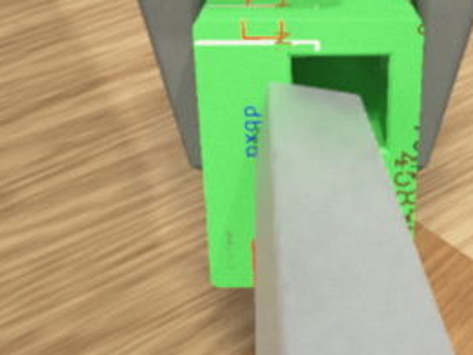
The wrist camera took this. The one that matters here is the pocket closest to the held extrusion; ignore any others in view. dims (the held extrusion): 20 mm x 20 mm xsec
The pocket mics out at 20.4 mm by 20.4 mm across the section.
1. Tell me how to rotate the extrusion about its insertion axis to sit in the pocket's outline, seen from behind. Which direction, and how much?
Counterclockwise, 10.4 degrees
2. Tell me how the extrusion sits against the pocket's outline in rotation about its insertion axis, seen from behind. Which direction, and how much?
Clockwise, 10.4 degrees
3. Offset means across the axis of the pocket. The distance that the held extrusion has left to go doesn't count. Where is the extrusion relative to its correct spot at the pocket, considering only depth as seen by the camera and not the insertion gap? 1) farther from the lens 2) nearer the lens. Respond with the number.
1
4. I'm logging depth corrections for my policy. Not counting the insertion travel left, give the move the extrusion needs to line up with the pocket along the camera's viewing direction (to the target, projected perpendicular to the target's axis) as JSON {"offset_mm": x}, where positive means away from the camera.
{"offset_mm": -5}
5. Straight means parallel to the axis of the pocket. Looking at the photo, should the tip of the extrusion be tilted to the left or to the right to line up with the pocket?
To the right.
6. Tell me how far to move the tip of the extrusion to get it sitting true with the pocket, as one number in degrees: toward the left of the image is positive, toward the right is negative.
-2.7°
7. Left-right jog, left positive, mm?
-7 mm
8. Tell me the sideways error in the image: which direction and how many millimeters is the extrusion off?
Left, 7 mm
